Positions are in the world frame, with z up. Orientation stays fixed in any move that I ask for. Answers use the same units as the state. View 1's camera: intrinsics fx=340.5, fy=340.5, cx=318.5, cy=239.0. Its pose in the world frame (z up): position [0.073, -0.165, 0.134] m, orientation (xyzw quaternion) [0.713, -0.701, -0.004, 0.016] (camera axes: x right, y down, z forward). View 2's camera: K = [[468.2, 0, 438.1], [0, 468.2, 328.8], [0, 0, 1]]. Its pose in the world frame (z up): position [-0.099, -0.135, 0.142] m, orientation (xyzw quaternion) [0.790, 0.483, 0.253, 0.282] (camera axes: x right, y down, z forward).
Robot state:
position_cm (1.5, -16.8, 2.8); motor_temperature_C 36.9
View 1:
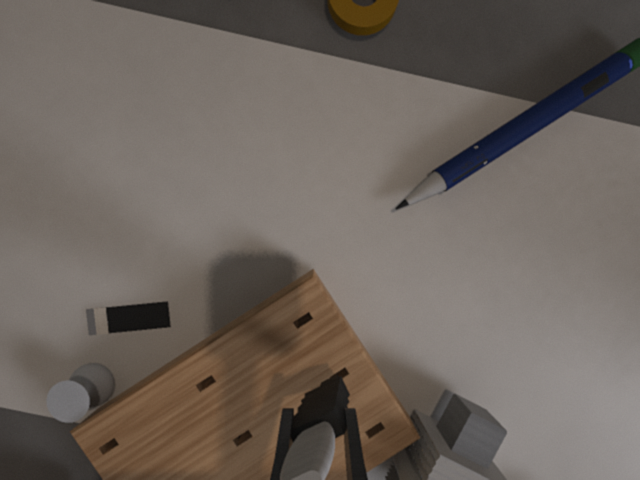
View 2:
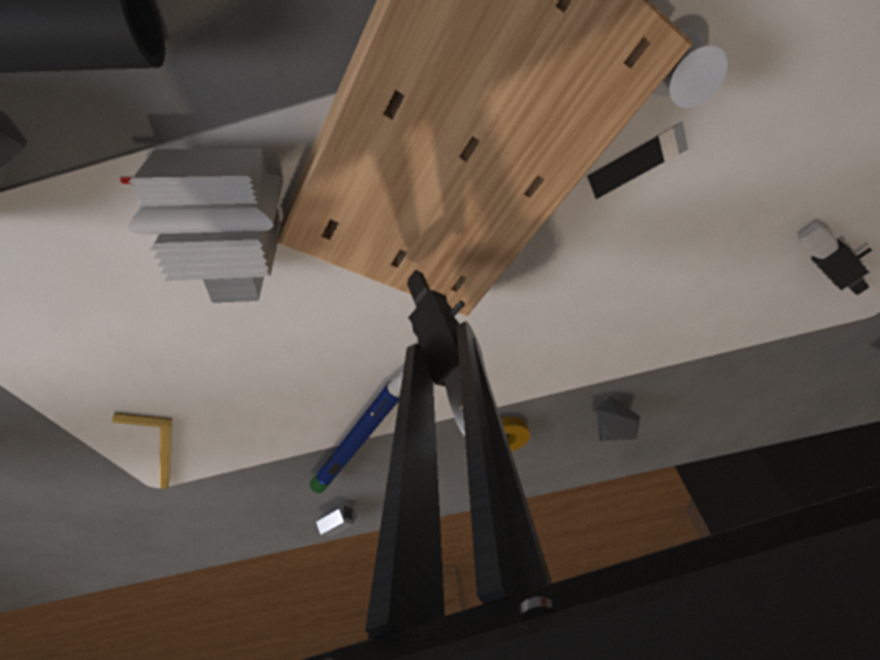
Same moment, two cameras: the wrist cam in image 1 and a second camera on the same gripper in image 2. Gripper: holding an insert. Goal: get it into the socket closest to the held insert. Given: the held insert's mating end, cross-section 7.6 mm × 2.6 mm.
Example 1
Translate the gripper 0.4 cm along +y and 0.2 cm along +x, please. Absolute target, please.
(1.7, -16.4, 2.8)
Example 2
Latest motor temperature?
36.9 C
